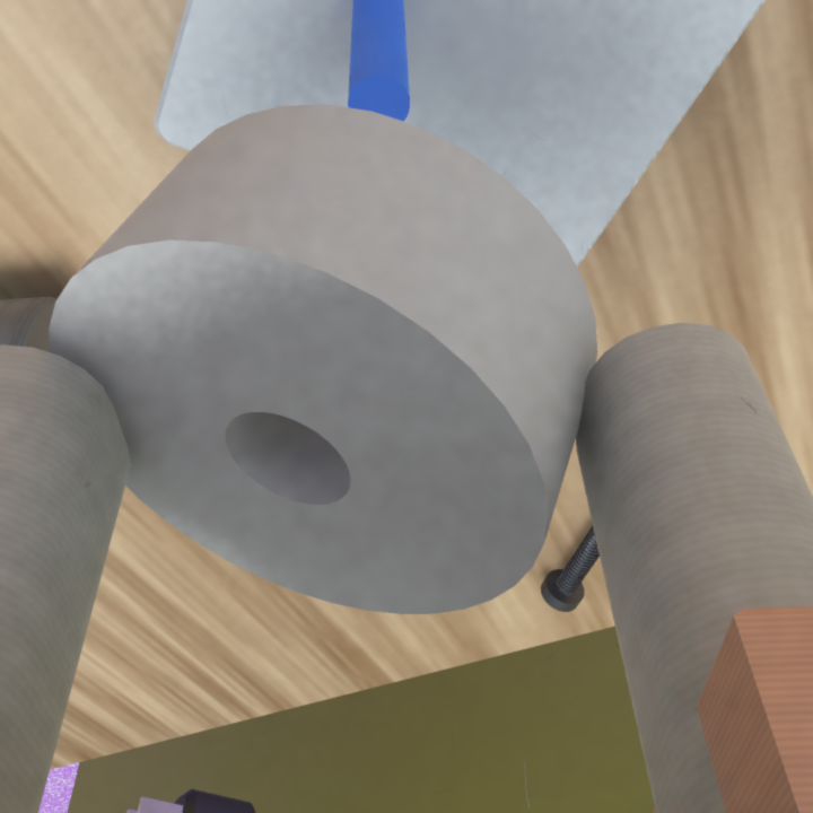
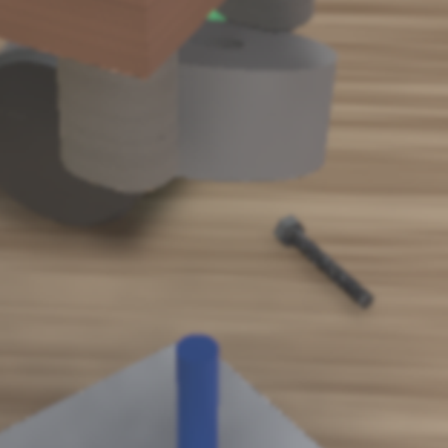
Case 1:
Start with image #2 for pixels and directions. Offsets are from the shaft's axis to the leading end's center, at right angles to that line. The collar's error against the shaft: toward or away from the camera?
Away

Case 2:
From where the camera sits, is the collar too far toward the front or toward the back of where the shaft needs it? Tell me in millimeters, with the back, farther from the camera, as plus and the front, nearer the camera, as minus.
+0.8 mm

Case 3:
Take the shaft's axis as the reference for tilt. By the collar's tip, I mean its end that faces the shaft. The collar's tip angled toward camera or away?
toward

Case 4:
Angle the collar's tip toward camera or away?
away

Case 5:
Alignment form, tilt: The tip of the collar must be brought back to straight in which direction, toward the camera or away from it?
The tip must be brought back 20.4° away from the camera.

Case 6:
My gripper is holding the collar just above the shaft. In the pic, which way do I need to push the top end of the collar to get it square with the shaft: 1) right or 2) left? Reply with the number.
2
